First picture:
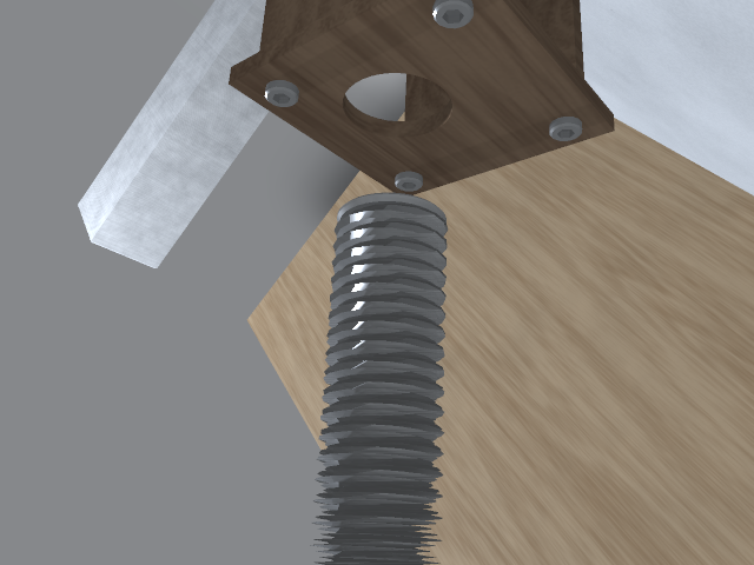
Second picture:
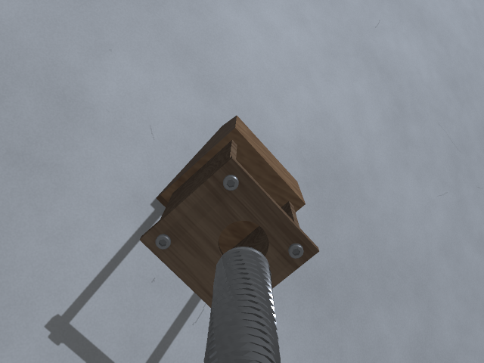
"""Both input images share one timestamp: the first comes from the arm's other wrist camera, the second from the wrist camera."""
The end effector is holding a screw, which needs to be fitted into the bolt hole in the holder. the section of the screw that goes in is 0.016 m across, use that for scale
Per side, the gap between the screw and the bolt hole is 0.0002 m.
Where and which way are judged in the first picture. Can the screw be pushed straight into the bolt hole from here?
Yes. It's lined up and straight, so push it straight in.
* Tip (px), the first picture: [391, 217]
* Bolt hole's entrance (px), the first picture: [397, 107]
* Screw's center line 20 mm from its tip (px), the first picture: [385, 354]
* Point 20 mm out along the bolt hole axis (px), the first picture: [391, 228]
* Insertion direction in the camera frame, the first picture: [0.05, -0.93, 0.36]
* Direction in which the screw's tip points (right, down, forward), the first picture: [0.05, -0.93, 0.36]
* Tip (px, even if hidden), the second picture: [243, 270]
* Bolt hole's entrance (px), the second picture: [243, 244]
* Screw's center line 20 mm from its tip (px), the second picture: [242, 308]
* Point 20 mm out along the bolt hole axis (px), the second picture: [243, 273]
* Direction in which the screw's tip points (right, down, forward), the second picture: [0.00, -0.29, 0.96]
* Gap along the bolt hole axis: 18.2 mm
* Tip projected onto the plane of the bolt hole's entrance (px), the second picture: [243, 244]
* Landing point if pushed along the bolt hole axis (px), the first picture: [397, 107]
